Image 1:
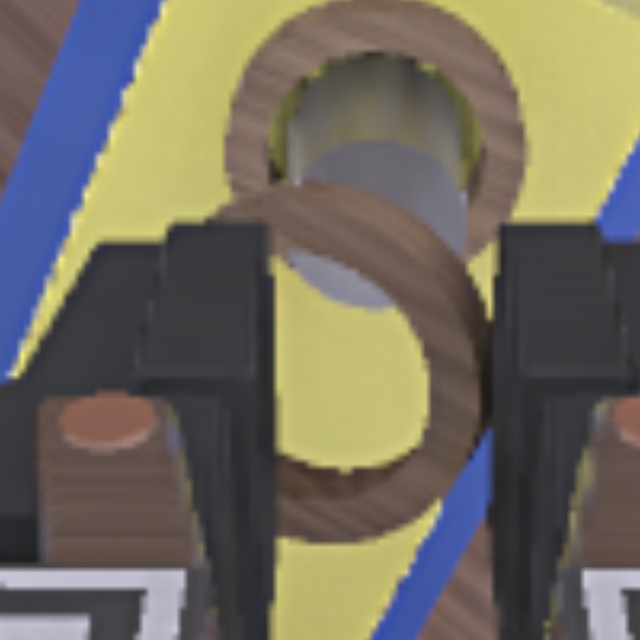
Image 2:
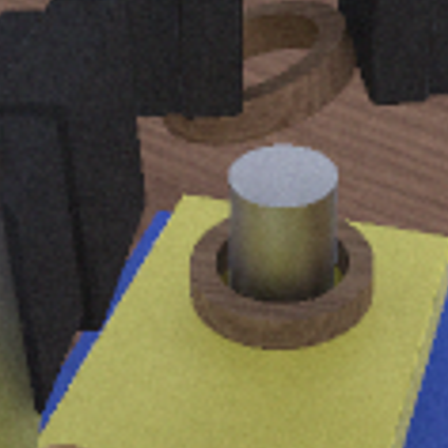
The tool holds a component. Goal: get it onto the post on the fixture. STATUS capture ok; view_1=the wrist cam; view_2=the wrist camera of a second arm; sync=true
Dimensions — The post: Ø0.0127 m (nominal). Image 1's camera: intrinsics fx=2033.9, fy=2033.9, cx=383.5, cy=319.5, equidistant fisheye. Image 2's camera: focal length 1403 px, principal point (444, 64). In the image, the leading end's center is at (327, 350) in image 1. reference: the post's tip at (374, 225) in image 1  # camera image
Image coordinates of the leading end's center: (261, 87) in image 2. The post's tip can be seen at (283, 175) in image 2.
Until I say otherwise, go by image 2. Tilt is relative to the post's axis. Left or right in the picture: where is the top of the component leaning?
Left

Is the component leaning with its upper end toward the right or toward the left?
Its upper end is leaning toward the left.

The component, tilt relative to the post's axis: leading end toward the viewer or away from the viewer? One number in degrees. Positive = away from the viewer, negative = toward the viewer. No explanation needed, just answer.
-3

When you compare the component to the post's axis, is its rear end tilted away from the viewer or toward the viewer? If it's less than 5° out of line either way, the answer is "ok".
ok

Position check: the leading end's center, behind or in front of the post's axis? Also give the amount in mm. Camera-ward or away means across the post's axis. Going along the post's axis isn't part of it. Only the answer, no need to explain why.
In front, 2.7 mm

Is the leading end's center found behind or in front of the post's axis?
In front
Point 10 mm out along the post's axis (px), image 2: (283, 103)
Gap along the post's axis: 13.8 mm
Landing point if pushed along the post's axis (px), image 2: (261, 189)
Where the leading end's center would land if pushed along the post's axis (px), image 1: (332, 257)

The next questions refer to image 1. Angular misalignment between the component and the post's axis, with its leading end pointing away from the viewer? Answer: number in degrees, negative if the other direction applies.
5
